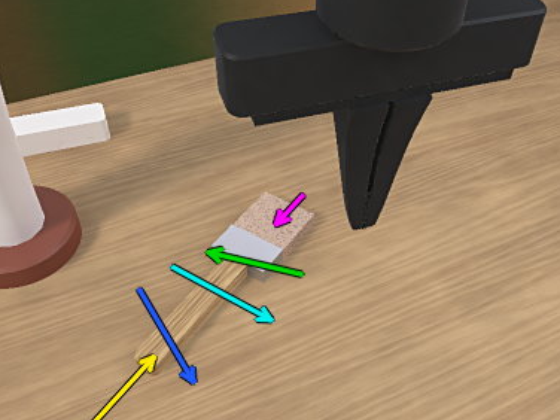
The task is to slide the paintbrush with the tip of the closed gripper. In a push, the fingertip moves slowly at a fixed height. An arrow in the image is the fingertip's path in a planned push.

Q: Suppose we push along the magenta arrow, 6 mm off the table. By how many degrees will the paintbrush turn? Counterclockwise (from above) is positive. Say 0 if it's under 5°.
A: 0
